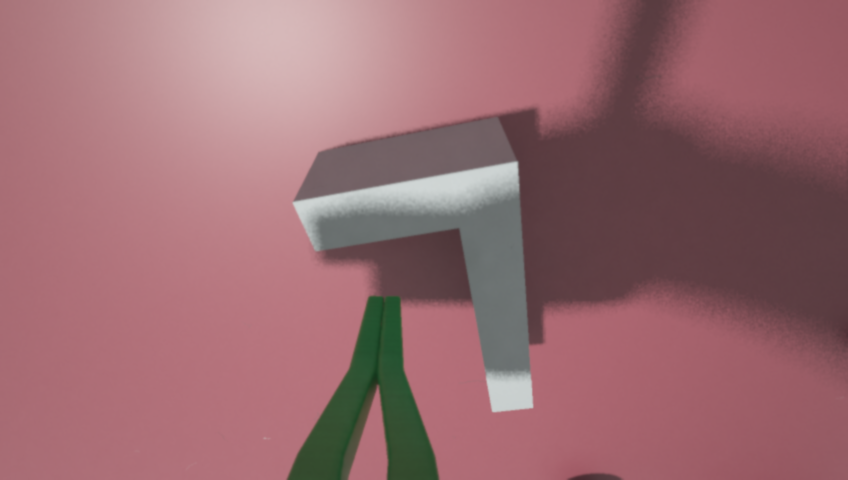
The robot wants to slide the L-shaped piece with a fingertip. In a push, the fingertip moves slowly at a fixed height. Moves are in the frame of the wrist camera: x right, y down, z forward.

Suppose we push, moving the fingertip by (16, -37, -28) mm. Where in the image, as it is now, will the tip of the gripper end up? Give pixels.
(439, 170)

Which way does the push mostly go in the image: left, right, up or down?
up

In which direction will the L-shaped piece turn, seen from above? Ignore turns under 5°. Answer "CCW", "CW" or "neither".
CW
